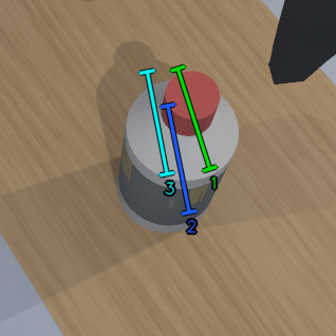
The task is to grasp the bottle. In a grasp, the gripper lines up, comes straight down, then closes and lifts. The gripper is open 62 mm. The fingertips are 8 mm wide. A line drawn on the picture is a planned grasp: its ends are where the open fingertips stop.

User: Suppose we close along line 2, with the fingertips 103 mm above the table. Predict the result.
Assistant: A finger hits the bottle on the way in.
